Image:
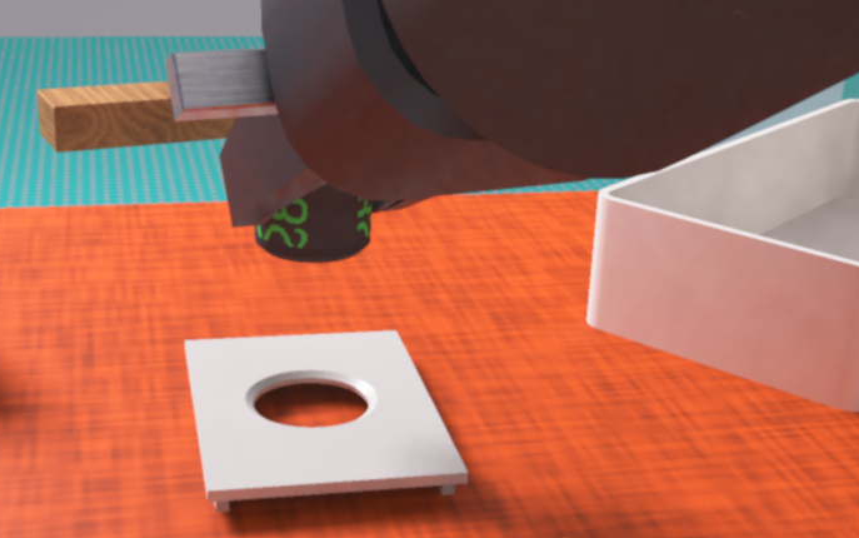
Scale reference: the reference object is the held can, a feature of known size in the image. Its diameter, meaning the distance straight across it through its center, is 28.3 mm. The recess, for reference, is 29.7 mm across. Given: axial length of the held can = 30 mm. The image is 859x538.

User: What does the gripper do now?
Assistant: It's lined up and straight, so slide it straight in.
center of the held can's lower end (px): x=312, y=246
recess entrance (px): x=311, y=397
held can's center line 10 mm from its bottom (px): x=313, y=207
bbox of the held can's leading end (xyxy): [262, 230, 362, 263]
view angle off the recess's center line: 64°
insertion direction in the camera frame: [-0.04, 0.93, 0.37]
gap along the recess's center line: 41 mm
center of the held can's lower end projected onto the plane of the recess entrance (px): x=310, y=396
